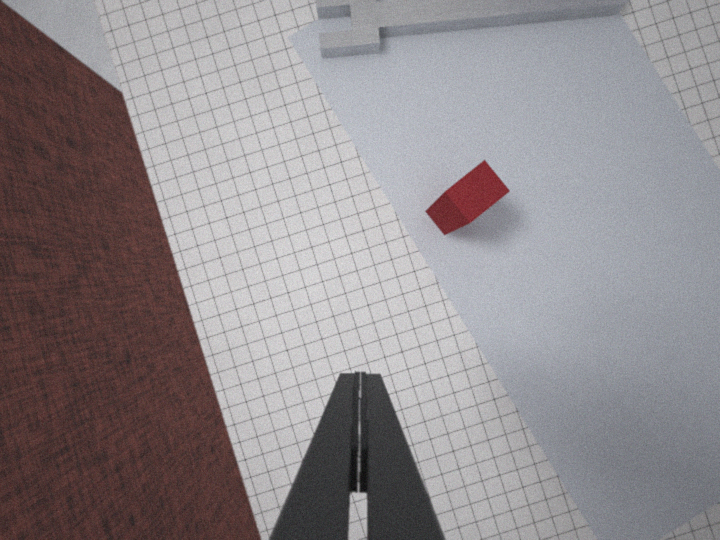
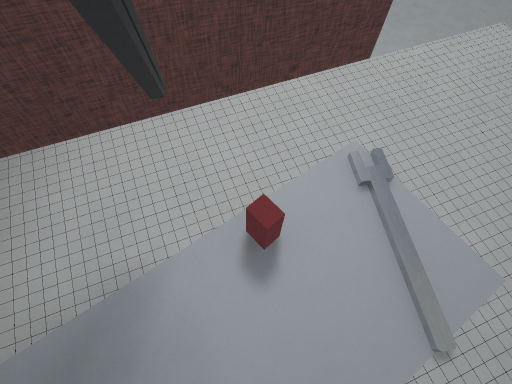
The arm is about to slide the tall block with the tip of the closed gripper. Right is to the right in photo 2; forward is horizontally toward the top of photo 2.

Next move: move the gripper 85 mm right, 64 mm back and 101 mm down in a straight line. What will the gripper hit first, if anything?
The tall block
